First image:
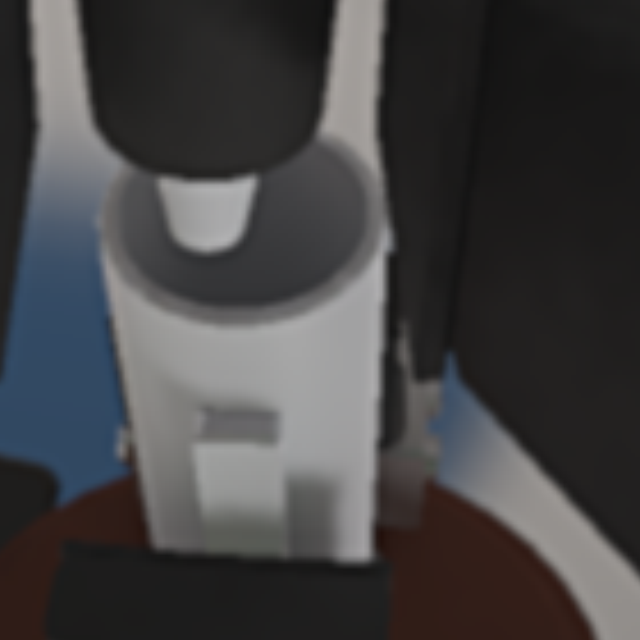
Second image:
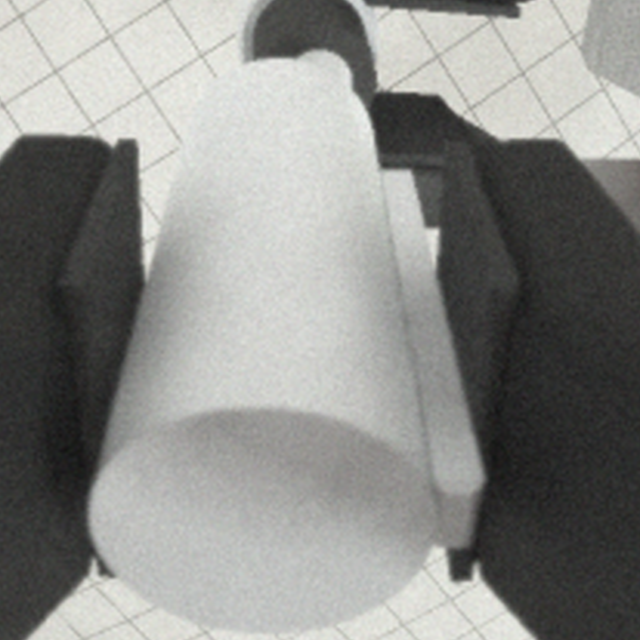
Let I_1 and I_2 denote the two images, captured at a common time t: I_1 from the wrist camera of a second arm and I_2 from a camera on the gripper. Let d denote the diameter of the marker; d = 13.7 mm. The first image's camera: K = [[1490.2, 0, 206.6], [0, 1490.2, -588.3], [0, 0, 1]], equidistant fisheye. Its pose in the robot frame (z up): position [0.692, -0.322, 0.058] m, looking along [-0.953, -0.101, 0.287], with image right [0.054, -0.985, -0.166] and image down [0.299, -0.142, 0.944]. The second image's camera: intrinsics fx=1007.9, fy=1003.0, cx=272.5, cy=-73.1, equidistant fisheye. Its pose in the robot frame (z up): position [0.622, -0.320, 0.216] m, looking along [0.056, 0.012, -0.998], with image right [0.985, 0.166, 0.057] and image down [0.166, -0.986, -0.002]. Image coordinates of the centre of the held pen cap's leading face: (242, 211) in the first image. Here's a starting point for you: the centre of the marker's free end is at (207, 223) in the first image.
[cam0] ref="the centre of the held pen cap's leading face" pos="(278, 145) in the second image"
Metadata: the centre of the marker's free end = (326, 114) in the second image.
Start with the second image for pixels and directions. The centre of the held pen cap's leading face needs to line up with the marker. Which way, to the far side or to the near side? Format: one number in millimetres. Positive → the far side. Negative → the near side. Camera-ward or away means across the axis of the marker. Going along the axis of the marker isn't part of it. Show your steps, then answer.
The second image: leading end at (278, 145), marker at (326, 114)
The first image: leading end at (242, 211), marker at (207, 223)
Let g be the gap along the axis, d the offset away from the second image's camera, and s the offset to the right in the second image
s ≈ -4.8 mm
In the second image it looks 1.8 mm out along the axis: 0.35 g + 0.93 d + 0.07 s = 1.8
In the first image it looks -0.8 mm out along the axis: 0.66 g + 0.2 d + 0.72 s = -0.8
Solving: g = 3.8 mm, d = 0.9 mm
Answer: -0.9
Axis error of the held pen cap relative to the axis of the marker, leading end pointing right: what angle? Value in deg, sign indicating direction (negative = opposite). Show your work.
Leading end at (278, 145)
30 mm back along its center line: (271, 332)
If it were straight, that would be at (294, 315)
The difference has a component of 26.6 px left
At about 15.6 px/mm, that's 26.6 / 15.6 = 1.7 mm
Its back end leans asin(1.7 / 30) = 3° that way, so its leading end points right
Answer: 3
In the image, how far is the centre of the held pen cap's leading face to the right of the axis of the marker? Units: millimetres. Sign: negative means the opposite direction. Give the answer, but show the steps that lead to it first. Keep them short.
Leading end at (278, 145), marker at (326, 114)
Gap along the axis ≈ 3.8 mm
Pushed straight on, it lands at (277, 130)
Its miss has a component of 50.6 px left
Scale that way ≈ 10.55 px/mm
Offset = 50.6 / 10.55 = 4.8 mm
Answer: -4.8
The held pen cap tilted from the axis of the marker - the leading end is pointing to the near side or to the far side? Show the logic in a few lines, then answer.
Leading end at (278, 145)
30 mm back along its center line: (271, 332)
If it were straight, that would be at (294, 315)
The difference has a component of 14.7 px to the far side
At about 12.88 px/mm, that's 14.7 / 12.88 = 1.1 mm
Its back end leans asin(1.1 / 30) = 2° that way, so its leading end points to the near side
Answer: near side
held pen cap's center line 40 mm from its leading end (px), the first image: (260, 510)
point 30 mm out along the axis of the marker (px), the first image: (207, 489)
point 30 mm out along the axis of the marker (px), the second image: (361, 264)
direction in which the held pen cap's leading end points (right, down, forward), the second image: [0.02, -0.21, 0.98]
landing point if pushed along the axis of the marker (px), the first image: (243, 169)
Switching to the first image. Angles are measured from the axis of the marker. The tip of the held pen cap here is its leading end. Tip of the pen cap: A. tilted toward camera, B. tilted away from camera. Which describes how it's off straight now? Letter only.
A
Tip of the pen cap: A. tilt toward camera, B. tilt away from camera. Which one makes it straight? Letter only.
B
